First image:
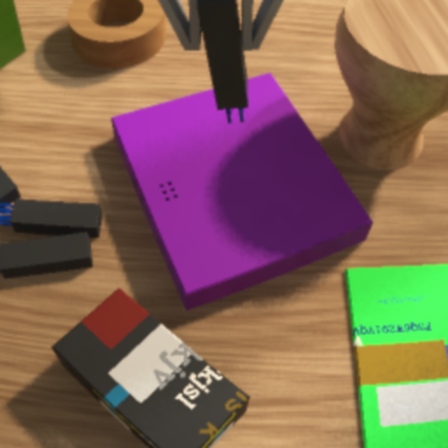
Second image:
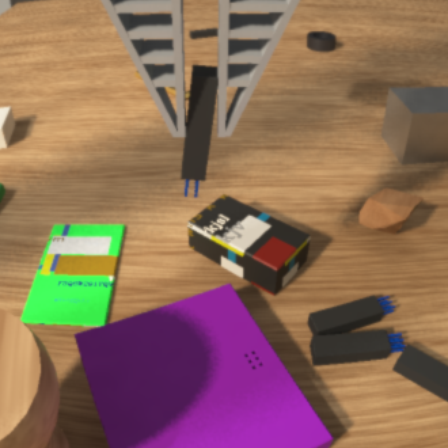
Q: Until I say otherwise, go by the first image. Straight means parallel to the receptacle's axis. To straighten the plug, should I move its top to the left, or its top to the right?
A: Top to the right
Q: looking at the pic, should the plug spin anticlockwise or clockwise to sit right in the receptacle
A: anticlockwise
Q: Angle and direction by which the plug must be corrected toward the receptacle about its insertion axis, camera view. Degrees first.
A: 23° counterclockwise
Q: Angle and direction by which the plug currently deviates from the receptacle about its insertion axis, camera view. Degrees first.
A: 23° clockwise
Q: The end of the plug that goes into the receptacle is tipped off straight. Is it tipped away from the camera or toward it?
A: away
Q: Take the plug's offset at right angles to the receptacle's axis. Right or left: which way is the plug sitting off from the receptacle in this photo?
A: right
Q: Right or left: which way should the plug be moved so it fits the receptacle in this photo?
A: left
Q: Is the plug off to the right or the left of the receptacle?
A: It's off to the right.
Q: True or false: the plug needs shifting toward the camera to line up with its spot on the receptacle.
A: False
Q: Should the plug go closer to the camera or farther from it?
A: Farther
